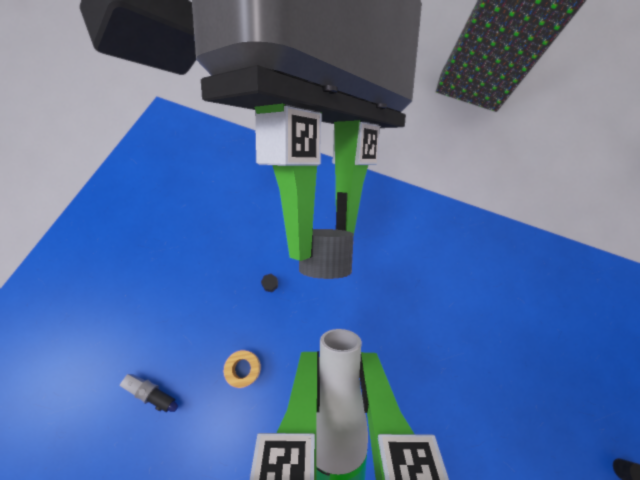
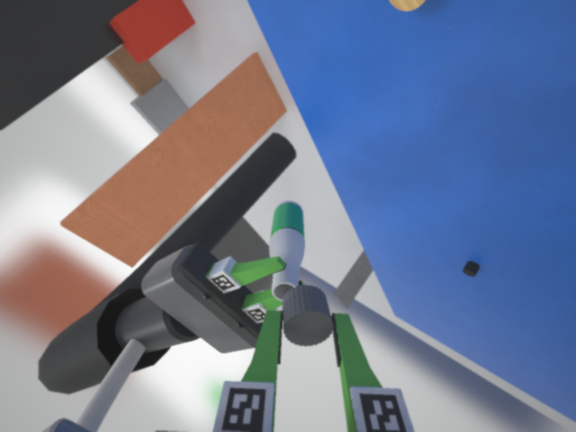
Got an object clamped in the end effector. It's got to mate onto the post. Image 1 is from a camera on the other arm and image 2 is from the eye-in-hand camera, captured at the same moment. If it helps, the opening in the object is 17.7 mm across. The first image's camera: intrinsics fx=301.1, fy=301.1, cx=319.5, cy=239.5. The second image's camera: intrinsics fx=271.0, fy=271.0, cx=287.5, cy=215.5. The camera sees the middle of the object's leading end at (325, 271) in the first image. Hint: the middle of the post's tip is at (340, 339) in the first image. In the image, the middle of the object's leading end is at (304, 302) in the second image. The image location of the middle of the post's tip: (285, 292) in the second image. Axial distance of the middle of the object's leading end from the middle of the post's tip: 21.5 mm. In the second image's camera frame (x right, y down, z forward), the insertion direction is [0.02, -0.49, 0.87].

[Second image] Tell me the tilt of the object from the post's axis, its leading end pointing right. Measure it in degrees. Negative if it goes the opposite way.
-5
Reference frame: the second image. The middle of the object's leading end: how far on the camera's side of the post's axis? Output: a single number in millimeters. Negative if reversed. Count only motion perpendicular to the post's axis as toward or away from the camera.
14.8
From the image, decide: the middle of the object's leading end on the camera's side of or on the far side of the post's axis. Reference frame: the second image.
camera's side
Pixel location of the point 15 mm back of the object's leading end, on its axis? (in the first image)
(326, 235)
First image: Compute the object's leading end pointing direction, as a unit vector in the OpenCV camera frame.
[-0.03, 0.98, 0.17]
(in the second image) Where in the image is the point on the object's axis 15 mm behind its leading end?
(308, 326)
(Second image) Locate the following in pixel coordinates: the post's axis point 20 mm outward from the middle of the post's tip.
(283, 320)
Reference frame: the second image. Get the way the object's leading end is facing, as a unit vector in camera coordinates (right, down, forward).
[-0.06, -0.45, 0.89]
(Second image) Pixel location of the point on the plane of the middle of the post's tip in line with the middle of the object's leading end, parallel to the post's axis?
(303, 272)
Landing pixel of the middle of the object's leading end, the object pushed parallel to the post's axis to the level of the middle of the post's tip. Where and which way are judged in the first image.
(324, 317)
